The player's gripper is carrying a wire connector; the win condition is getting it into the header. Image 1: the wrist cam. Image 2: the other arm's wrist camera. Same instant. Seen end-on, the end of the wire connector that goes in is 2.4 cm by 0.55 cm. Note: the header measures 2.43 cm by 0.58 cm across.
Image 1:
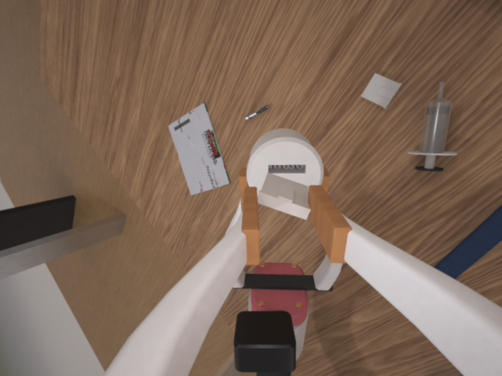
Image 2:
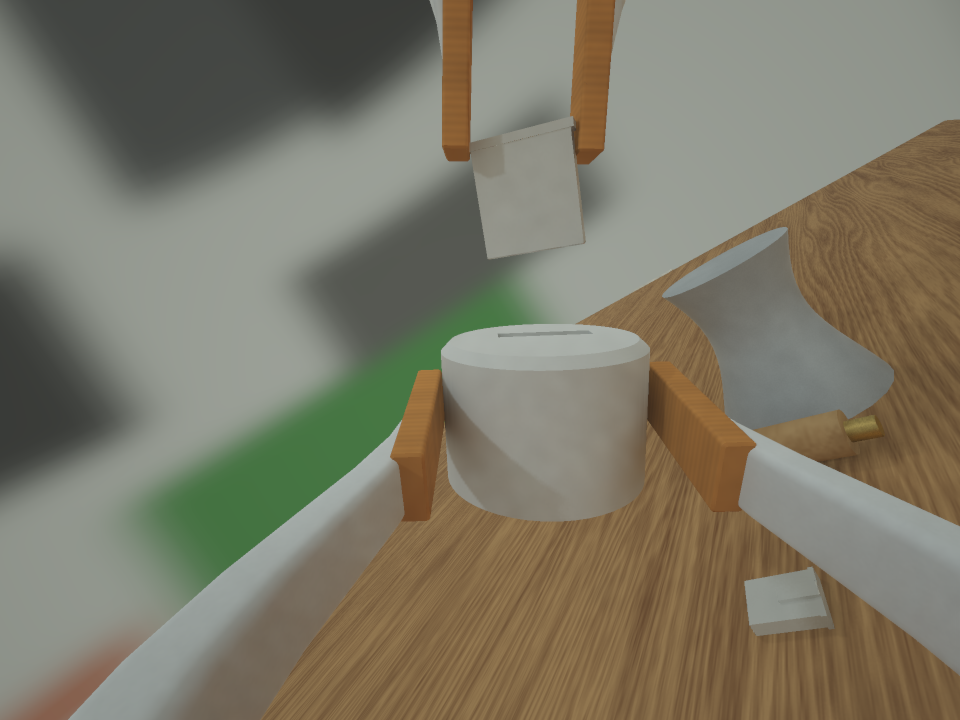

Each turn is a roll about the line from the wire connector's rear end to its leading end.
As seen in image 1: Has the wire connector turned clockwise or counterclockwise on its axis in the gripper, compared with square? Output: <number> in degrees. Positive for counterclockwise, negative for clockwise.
-17
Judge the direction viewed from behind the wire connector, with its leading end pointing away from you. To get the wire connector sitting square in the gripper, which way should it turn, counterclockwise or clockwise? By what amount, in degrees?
Counterclockwise, 17 degrees
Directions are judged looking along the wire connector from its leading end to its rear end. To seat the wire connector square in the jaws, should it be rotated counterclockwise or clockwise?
Clockwise
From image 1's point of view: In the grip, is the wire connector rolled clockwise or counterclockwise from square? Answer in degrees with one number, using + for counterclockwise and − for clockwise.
-17
